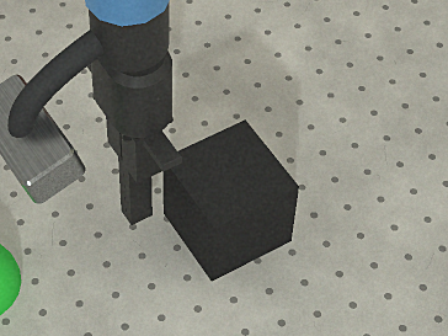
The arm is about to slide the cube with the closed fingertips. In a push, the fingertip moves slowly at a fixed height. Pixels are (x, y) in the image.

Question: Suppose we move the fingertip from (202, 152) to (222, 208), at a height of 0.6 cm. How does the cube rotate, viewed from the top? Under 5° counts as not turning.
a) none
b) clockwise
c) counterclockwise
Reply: a
